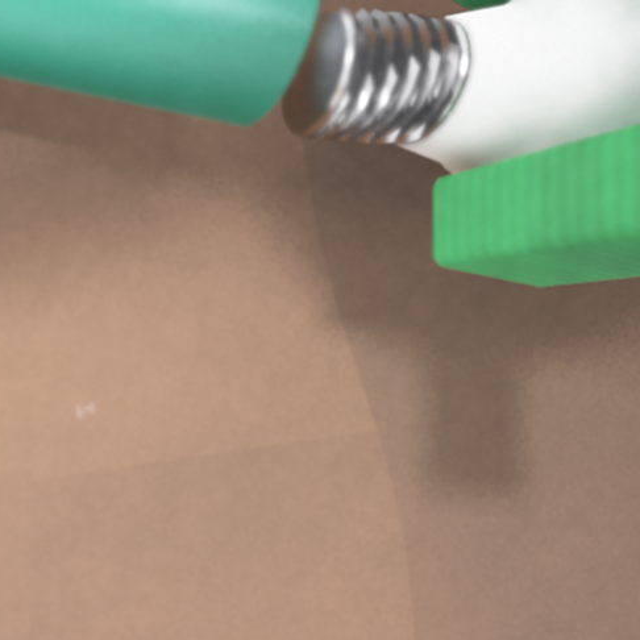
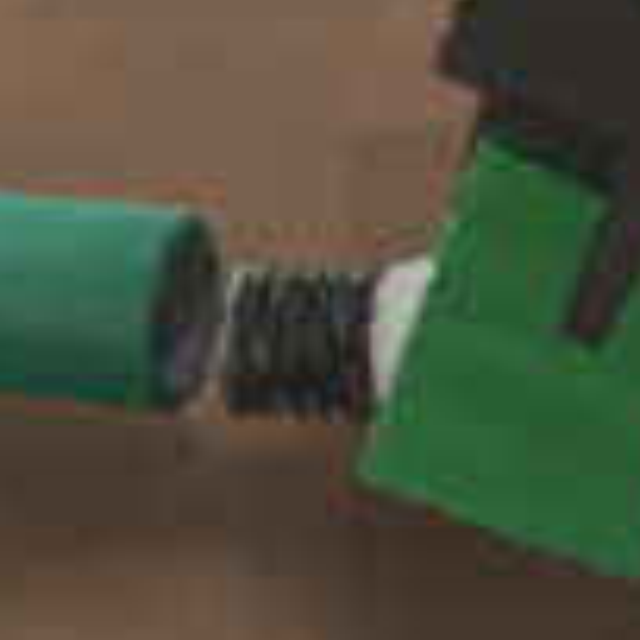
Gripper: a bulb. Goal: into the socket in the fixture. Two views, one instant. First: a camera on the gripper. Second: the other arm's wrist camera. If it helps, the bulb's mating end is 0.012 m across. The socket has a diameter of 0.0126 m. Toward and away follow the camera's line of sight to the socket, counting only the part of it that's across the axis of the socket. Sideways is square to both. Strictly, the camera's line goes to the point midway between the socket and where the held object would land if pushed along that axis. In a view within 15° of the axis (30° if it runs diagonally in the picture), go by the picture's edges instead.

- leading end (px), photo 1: (311,74)
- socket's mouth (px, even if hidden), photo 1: (274,43)
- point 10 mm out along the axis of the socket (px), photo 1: (371,64)
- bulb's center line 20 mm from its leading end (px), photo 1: (497,90)
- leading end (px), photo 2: (237,340)
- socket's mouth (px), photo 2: (187,312)
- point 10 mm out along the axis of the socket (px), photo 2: (310,325)
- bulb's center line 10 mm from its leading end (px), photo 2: (366,346)
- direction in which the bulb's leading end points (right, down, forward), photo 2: [-0.99, -0.03, 0.10]
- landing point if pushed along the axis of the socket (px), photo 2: (180,334)
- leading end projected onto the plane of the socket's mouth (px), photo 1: (267,64)
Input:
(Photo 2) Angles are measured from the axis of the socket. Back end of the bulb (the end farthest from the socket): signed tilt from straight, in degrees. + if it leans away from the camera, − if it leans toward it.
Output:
6°
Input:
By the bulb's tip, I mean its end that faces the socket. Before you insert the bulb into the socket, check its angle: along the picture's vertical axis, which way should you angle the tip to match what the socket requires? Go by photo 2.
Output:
Up
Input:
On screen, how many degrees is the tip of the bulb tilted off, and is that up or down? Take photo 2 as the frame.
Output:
3°, down
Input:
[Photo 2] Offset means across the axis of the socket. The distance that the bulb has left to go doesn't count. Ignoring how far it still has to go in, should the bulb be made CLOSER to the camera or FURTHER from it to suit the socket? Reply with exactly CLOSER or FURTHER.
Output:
FURTHER
